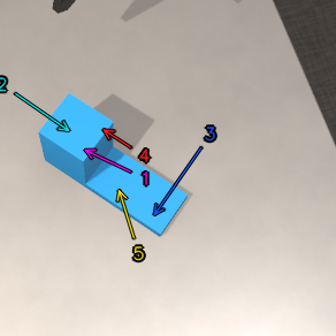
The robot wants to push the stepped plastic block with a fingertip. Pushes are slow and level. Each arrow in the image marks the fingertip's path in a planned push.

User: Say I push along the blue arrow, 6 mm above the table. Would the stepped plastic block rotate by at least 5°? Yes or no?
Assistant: Yes

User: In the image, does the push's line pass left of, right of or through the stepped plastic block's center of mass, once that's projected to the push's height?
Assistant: Right of it

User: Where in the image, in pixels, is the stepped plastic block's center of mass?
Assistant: (89, 152)

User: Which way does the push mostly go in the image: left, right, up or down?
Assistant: down

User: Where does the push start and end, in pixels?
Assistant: From (201, 147) to (154, 214)
